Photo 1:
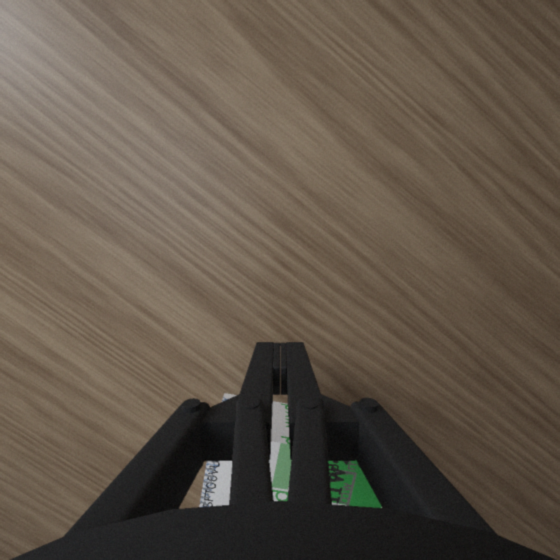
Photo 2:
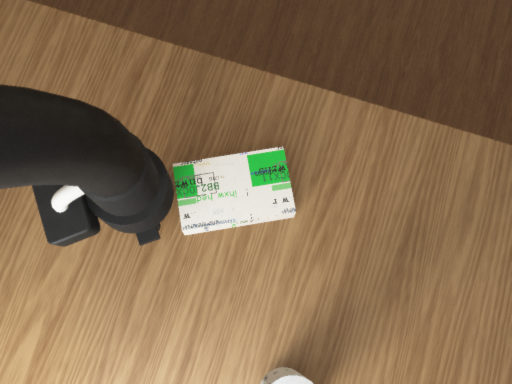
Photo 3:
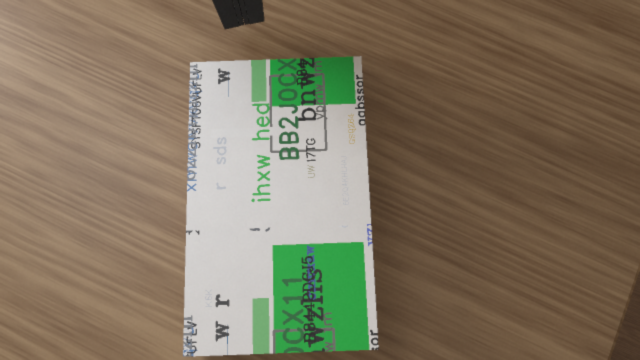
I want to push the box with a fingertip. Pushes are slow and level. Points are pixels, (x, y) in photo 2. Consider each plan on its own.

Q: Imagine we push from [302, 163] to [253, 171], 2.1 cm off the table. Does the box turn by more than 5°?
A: Yes.

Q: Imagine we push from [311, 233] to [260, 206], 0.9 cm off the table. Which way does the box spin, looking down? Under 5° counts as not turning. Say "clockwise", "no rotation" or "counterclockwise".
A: counterclockwise

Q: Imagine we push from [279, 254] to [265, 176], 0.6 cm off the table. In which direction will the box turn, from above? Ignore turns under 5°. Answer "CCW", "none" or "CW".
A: CCW

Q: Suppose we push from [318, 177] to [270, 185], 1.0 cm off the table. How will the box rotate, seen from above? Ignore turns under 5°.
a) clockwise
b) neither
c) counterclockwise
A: b

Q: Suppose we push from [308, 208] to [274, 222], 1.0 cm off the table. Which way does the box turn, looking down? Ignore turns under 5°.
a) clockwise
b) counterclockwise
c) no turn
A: a

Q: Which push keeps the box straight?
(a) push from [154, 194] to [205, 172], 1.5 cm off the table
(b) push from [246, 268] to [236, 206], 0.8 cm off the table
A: (b)

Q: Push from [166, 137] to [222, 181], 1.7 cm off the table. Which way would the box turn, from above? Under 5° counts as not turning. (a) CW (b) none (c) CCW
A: c

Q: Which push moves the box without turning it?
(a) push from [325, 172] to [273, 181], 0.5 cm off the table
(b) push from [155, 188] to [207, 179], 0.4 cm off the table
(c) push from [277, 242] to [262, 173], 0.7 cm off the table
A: (a)

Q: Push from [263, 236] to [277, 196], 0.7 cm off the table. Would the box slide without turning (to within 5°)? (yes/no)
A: no

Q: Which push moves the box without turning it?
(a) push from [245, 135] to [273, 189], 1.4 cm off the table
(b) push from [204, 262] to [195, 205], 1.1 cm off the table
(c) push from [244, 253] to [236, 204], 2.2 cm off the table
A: (c)
